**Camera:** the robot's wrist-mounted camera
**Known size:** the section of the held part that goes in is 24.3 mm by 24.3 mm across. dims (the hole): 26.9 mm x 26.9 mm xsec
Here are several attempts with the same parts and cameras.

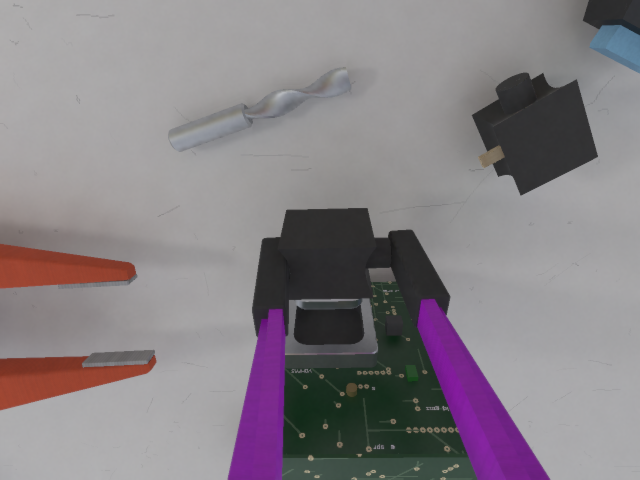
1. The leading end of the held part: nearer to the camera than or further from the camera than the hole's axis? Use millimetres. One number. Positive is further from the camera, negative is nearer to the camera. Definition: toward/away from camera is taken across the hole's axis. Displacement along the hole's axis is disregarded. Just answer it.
0
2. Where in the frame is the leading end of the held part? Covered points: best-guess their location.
(328, 288)
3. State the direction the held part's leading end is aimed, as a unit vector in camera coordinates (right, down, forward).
[0.03, 0.86, 0.51]
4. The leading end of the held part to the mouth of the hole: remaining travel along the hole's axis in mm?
15 mm

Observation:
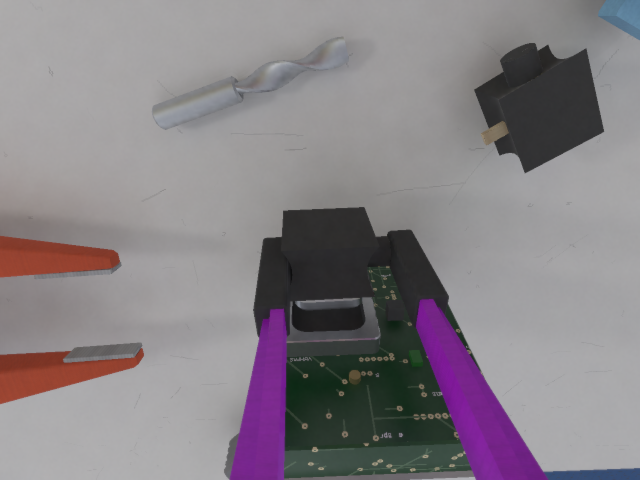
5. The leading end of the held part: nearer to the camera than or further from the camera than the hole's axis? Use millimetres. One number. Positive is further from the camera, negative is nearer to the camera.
+2
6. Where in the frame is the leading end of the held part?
(327, 288)
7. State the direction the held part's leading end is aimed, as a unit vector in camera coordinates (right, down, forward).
[0.02, 0.86, 0.52]
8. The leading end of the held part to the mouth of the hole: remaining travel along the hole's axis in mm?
6 mm

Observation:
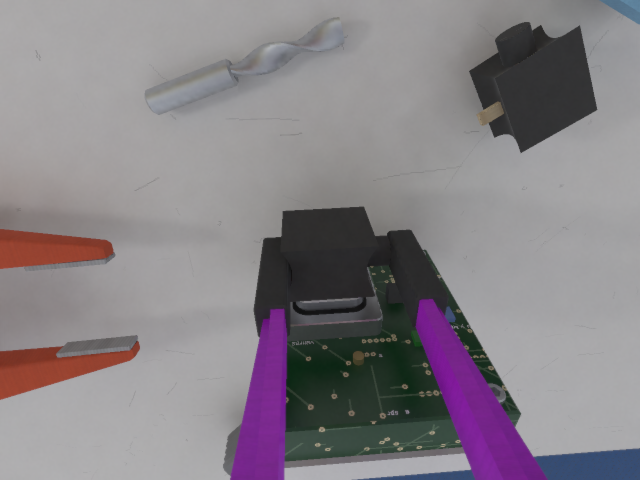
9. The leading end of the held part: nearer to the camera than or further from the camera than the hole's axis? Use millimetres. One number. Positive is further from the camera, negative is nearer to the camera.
0
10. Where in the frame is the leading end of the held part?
(327, 288)
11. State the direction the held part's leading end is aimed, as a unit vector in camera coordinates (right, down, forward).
[0.03, 0.85, 0.52]
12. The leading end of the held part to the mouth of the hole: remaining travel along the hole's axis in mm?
0 mm

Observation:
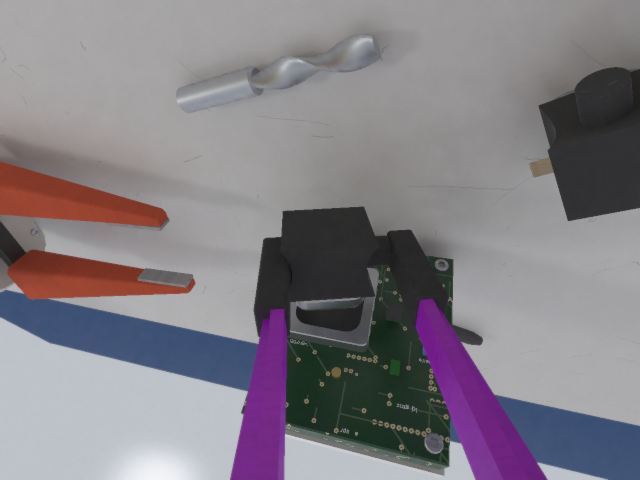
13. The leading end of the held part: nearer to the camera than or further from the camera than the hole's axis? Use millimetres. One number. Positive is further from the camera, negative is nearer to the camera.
-4
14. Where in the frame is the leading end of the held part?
(327, 288)
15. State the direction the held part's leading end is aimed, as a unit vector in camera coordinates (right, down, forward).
[0.03, 0.85, 0.52]
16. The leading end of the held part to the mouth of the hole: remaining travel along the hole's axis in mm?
15 mm

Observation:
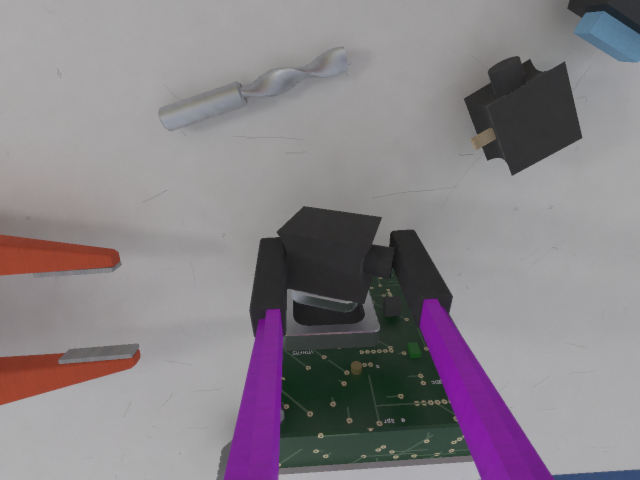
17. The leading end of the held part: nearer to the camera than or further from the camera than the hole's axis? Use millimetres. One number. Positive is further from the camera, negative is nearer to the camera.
-4
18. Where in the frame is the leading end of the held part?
(328, 290)
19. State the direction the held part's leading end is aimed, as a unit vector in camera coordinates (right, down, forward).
[-0.05, 0.91, 0.41]
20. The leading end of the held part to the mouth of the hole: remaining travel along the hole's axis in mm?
8 mm

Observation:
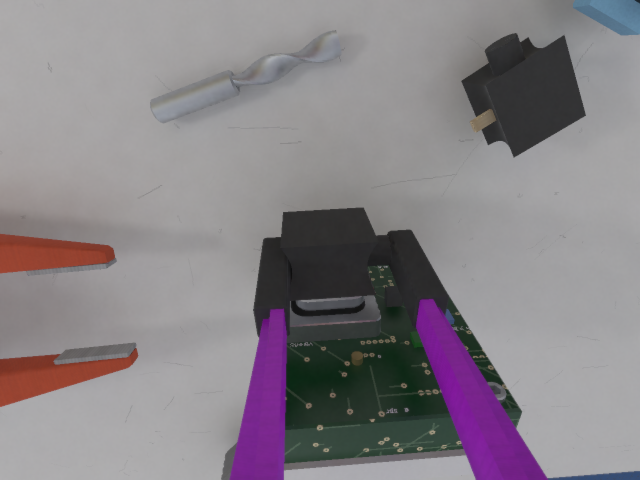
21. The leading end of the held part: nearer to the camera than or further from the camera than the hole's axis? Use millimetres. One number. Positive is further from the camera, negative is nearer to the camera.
-1
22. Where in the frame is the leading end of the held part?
(328, 289)
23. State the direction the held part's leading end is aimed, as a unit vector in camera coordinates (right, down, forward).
[0.04, 0.88, 0.46]
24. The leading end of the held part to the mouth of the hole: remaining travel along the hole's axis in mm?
2 mm

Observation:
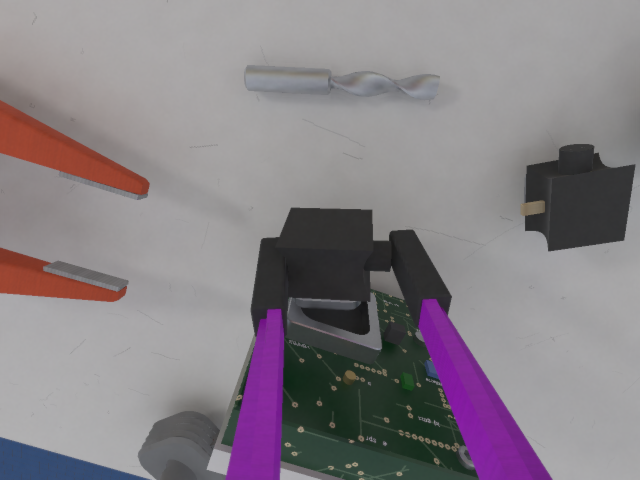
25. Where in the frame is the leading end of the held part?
(328, 288)
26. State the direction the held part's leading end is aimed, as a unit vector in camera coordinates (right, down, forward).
[0.03, 0.85, 0.52]
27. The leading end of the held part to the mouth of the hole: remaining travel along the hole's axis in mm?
6 mm

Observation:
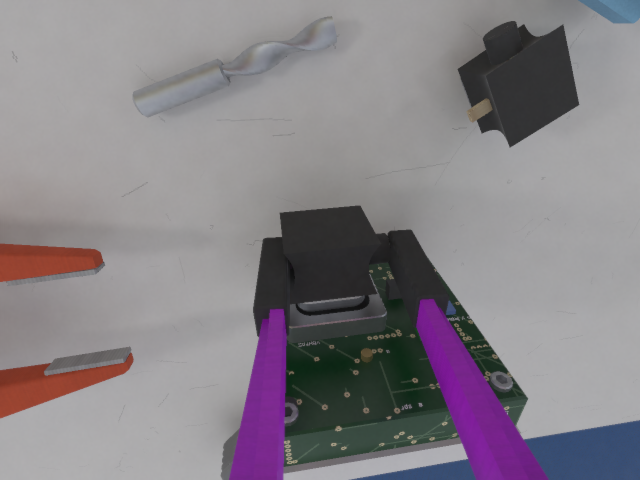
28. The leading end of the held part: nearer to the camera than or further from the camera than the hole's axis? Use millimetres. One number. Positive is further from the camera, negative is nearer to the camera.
0
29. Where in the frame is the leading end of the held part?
(327, 288)
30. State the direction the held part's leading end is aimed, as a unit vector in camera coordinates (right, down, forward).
[0.03, 0.85, 0.52]
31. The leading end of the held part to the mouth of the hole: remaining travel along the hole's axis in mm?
0 mm
